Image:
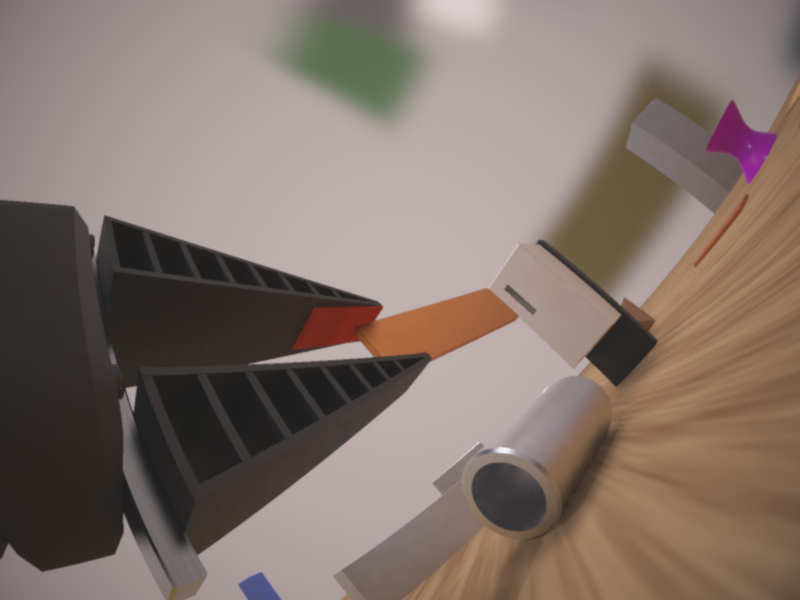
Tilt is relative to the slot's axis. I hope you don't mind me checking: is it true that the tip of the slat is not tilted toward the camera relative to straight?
No
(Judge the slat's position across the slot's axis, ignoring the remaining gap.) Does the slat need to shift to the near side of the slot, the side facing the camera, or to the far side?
far
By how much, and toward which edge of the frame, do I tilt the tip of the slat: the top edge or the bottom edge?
3° toward the bottom edge
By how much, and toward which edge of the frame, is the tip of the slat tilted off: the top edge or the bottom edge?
3° toward the top edge
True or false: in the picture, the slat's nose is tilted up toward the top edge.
True
